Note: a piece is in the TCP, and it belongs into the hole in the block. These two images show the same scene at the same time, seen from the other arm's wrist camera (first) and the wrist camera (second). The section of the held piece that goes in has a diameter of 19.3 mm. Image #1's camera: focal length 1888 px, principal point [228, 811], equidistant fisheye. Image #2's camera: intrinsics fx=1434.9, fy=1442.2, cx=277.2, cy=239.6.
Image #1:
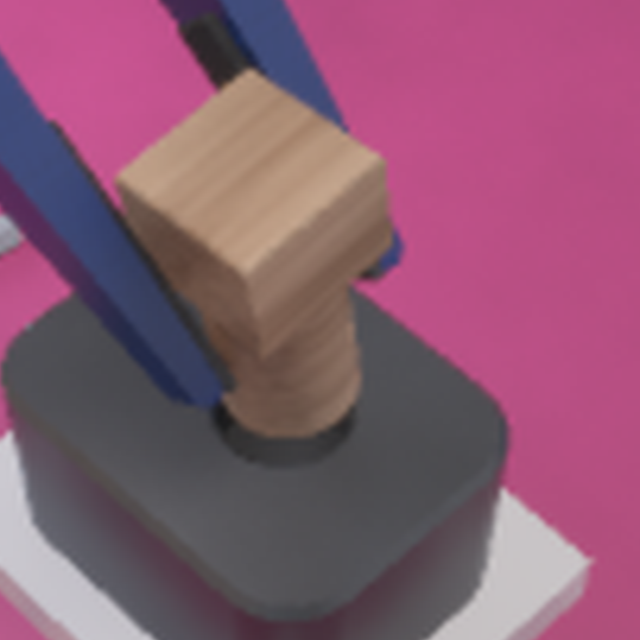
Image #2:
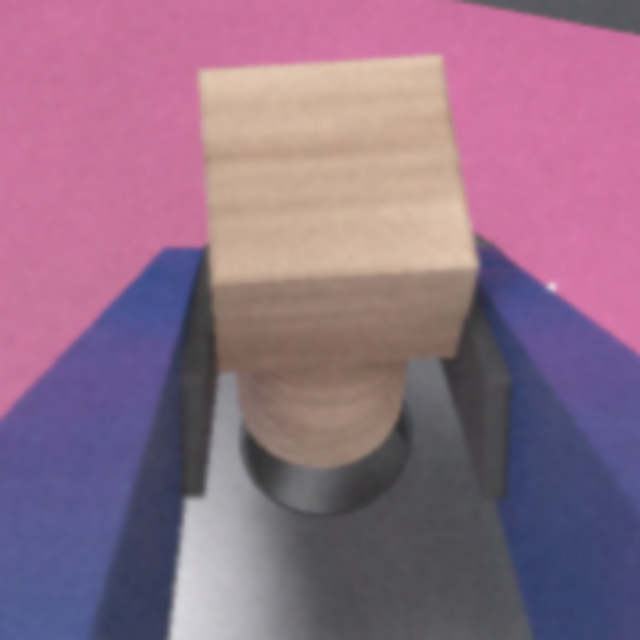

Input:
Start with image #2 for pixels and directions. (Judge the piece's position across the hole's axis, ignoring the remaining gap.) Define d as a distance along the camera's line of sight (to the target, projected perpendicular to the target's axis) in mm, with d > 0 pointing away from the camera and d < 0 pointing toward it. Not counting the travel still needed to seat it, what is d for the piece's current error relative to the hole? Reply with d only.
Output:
1.6
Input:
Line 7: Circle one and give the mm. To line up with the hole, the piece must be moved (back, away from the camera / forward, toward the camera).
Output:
Forward, toward the camera, 1.6 mm
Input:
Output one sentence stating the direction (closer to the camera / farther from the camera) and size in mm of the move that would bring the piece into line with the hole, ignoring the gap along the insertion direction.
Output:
Move it 1.6 mm closer to the camera.
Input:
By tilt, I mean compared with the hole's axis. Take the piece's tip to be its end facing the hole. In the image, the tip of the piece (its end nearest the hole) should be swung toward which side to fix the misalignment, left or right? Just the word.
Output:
right
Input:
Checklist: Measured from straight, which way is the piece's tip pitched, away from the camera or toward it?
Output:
The tip is pitched 2° away from the camera.
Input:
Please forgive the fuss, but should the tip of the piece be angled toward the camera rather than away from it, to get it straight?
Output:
Yes
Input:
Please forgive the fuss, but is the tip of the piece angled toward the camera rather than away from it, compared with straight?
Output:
No
